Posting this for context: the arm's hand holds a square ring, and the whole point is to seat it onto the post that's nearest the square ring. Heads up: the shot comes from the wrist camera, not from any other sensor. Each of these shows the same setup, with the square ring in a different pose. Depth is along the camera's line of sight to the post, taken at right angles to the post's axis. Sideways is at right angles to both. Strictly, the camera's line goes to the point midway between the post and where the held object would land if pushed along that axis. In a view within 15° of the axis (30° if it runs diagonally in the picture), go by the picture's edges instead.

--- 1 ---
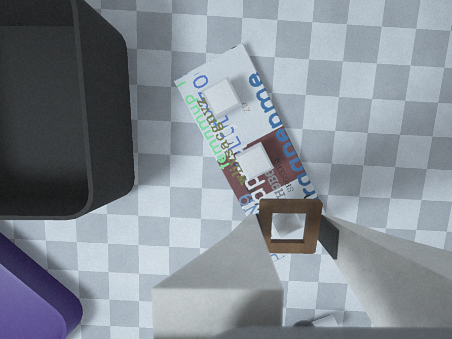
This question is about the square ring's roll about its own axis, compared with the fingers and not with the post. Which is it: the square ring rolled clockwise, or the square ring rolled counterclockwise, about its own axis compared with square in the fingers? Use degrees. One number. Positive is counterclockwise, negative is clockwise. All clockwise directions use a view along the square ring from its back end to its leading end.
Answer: 0.0
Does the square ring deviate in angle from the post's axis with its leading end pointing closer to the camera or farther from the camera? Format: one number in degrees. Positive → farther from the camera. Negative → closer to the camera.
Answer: -11.0
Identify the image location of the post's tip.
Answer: x=285, y=222
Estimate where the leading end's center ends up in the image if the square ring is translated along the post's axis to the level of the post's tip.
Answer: x=282, y=215
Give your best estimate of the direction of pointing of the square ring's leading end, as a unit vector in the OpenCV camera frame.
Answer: [0.00, -0.36, 0.93]

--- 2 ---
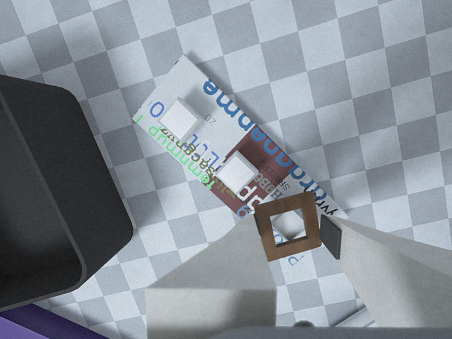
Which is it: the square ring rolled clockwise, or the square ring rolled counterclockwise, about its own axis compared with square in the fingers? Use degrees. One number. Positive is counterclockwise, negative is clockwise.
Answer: 13.5
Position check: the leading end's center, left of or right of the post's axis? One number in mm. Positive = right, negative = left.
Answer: -1
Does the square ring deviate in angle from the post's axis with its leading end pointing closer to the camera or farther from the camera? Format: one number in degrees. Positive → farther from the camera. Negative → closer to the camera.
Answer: -4.5
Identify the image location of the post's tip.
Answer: x=289, y=224
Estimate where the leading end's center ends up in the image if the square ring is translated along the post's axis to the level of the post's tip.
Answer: x=286, y=222
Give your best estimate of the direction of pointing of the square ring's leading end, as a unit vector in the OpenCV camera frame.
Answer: [-0.15, -0.20, 0.97]

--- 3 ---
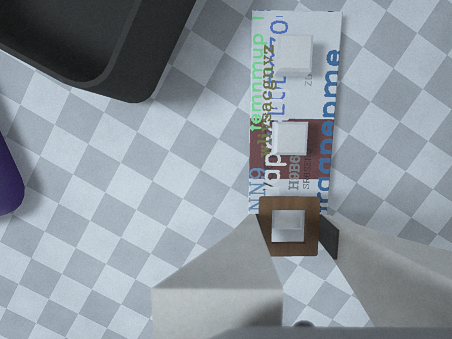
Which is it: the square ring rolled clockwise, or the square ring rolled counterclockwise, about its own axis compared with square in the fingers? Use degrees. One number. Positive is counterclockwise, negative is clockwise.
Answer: 0.1
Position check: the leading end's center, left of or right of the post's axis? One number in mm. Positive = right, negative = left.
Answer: -3
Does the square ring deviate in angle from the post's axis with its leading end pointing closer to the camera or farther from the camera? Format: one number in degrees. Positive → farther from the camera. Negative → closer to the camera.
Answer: 2.8
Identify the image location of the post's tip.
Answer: x=287, y=215
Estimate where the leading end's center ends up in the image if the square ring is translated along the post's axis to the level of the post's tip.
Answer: x=286, y=223
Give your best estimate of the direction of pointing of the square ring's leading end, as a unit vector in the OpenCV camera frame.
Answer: [-0.04, -0.10, 0.99]

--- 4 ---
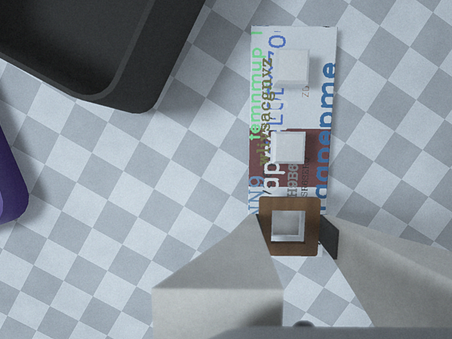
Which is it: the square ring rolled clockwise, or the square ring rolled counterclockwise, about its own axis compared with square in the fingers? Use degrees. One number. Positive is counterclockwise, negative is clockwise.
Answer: 0.0
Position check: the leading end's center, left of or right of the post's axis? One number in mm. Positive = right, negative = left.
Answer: 0
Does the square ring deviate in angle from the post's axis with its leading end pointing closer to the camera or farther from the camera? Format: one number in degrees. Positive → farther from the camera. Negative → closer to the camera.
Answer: 0.0
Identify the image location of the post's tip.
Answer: x=286, y=222
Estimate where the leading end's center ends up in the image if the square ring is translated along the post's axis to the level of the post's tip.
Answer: x=286, y=222
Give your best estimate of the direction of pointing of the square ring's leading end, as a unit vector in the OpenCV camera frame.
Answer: [-0.01, -0.15, 0.99]

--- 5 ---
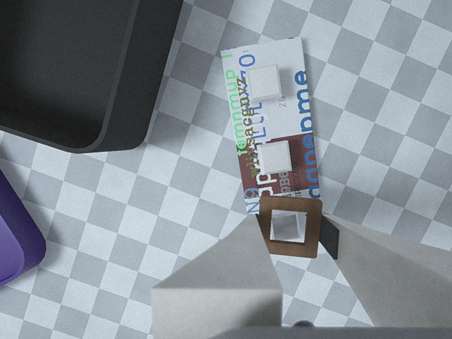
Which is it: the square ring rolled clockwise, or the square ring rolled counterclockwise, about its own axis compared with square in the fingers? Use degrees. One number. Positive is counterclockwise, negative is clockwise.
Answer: -1.6
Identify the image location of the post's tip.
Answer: x=285, y=227
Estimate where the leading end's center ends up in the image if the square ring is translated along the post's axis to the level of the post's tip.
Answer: x=284, y=219
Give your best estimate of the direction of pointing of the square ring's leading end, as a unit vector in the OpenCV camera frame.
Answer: [0.13, -0.17, 0.98]

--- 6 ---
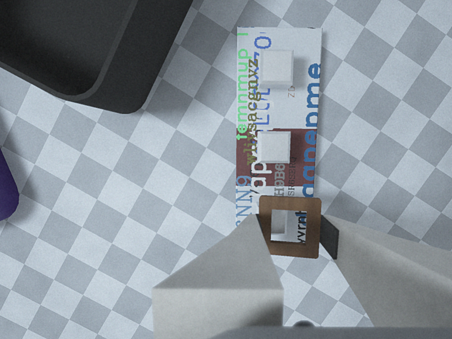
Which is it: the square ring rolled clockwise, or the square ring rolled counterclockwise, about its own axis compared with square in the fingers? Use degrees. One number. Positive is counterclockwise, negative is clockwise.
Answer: -0.1
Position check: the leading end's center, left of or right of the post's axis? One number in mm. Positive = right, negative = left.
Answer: 8
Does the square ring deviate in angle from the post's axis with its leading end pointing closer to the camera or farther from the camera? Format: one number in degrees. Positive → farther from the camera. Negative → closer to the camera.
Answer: 6.2
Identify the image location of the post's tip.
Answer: x=272, y=221
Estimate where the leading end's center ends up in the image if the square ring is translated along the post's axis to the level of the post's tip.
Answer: x=286, y=221
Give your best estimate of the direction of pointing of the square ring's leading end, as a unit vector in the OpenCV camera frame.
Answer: [0.17, -0.11, 0.98]

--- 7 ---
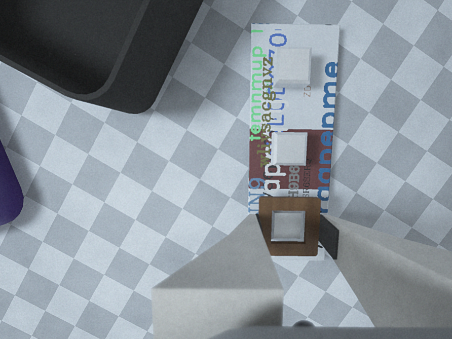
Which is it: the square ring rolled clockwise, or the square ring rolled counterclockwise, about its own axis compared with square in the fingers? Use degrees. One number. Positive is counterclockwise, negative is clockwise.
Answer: 0.0
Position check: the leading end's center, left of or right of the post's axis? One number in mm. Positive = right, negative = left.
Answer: 0
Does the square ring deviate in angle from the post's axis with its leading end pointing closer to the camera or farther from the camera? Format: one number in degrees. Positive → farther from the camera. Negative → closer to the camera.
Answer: 0.1
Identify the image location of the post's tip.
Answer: x=287, y=225
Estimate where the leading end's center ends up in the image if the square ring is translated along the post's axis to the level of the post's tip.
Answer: x=287, y=225
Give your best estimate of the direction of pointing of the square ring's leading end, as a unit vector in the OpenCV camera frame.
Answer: [0.00, -0.15, 0.99]

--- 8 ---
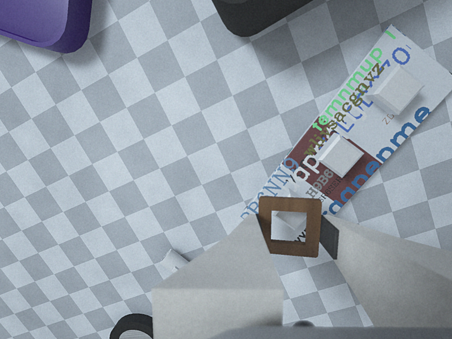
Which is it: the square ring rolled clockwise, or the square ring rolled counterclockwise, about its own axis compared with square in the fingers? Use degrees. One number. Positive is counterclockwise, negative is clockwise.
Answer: 1.2
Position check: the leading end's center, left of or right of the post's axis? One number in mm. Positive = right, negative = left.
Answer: -4
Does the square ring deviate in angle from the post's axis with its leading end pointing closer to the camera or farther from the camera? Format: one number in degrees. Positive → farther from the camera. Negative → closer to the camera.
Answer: 4.6
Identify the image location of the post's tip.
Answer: x=292, y=213
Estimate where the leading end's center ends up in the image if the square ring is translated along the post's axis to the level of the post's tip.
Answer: x=286, y=215
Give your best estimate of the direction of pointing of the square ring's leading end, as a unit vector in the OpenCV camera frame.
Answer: [0.18, -0.23, 0.96]
